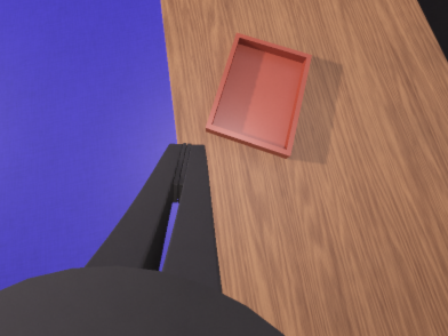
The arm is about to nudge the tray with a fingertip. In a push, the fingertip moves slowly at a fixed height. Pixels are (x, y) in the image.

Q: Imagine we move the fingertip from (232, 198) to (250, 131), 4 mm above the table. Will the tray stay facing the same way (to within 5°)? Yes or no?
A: Yes
